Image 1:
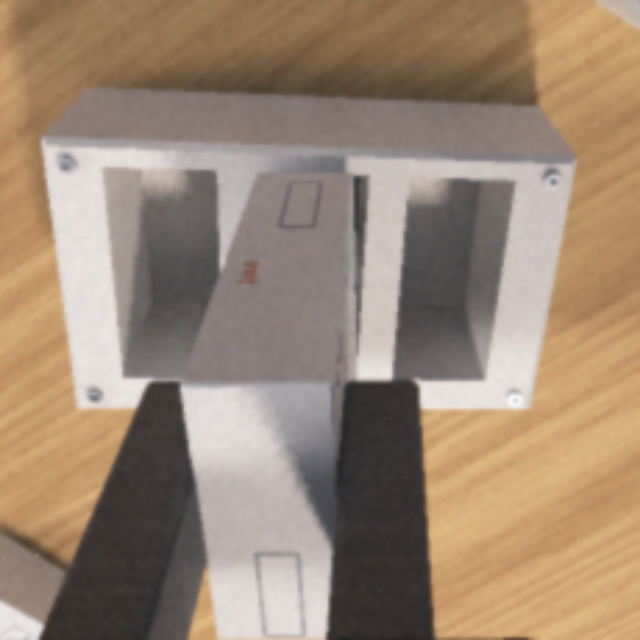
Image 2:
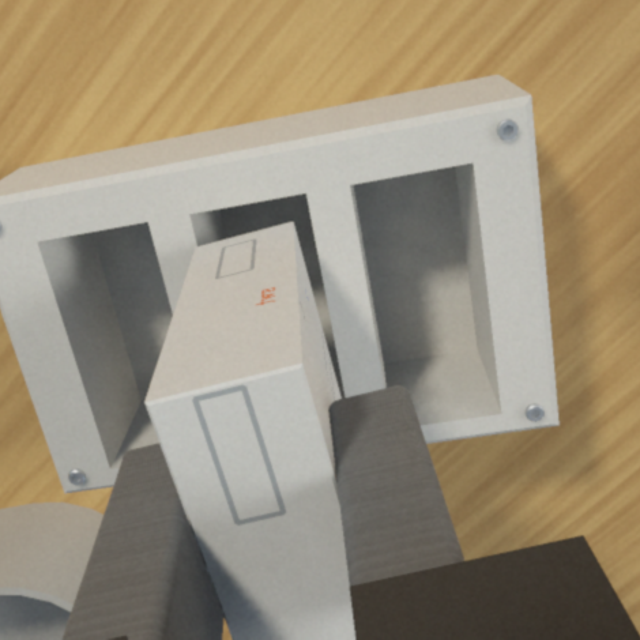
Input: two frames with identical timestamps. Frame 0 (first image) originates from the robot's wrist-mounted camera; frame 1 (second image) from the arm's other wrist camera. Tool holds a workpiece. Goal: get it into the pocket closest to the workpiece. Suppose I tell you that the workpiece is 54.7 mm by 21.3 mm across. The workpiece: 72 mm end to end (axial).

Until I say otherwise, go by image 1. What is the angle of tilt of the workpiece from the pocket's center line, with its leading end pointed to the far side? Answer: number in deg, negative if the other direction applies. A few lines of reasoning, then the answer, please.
Leading end at (310, 275)
50 mm back along its center line: (286, 422)
If it were straight, that would be at (305, 420)
The difference has a component of 2.4 px to the far side
At about 4.3 px/mm, that's 2.4 / 4.3 = 0.6 mm
Its tail end leans asin(0.6 / 50) = 1° that way, so its leading end points to the near side
=> -1
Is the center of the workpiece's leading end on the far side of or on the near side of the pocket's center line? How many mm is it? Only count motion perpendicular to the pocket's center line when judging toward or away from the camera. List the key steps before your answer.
Image 1: leading end at (310, 275), pocket at (311, 283)
Image 2: leading end at (278, 349), pocket at (275, 330)
Let g be the gap along the axis, d the offset away from image 1's camera, and s the offset to the right in image 1
s ≈ -0.2 mm
In image 1 it looks -1.9 mm out along the axis: 0.53 g + 0.85 d = -1.9
In image 2 it looks 4.1 mm out along the axis: 0.4 g - 0.86 d + 0.31 s = 4.1
Solving: g = 2.4 mm, d = -3.7 mm
=> near side, 3.7 mm
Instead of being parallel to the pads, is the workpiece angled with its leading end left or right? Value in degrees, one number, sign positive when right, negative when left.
0
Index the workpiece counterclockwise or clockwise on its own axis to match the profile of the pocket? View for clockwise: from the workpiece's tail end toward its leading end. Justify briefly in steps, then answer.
Across its leading end, its midline runs from (267, 275) to (353, 275)
Matched to the pocket, that would run from (267, 273) to (353, 278)
So it's rolled about 4° counterclockwise
=> clockwise
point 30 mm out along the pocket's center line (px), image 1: (308, 360)
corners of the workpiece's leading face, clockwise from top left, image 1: (259, 173), (351, 172), (355, 365), (275, 366)
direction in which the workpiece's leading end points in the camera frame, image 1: [-0.01, -0.44, 0.90]
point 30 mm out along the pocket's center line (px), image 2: (264, 392)
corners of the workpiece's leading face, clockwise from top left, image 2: (198, 248), (291, 223), (351, 441), (266, 461)
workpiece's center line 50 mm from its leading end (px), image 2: (278, 469)
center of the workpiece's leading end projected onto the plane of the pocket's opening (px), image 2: (278, 344)
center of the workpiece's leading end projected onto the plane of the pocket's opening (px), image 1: (310, 270)
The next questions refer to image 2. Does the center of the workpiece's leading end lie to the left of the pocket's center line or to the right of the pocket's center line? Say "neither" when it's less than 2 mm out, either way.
neither
